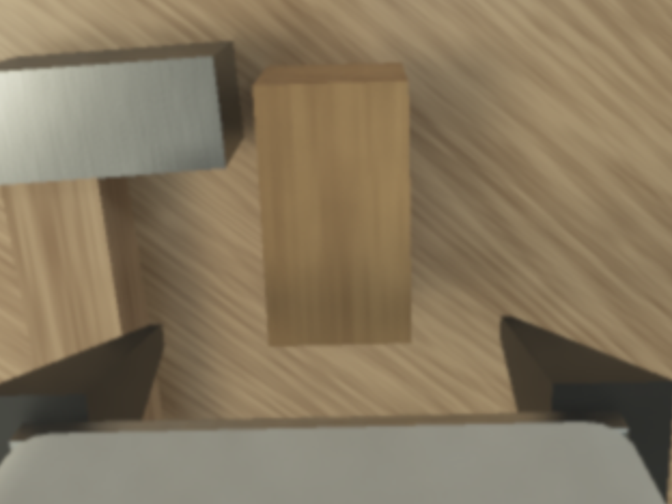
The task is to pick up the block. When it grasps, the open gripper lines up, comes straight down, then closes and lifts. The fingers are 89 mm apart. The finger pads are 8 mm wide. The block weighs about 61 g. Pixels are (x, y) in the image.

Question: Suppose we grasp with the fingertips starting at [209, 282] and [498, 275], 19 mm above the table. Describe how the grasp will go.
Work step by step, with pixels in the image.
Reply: Way in: clear.
The fingers overlap it by 12 mm from their tips.
Width at the pads: 42 mm
Once gripped, the pads press on it head-on.
Weight: about 61 g
Center of mass: [337, 200], 25 mm horizontally from the middle of where it's gripped
The pads can hold that.
Answer: It's held firmly, and lifts cleanly.
